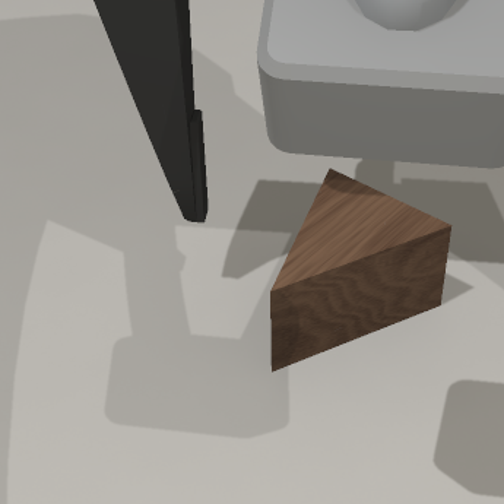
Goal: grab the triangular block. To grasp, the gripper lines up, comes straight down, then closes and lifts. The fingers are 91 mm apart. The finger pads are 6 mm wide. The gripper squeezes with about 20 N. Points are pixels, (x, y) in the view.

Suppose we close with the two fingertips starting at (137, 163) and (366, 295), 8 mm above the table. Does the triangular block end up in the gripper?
No.
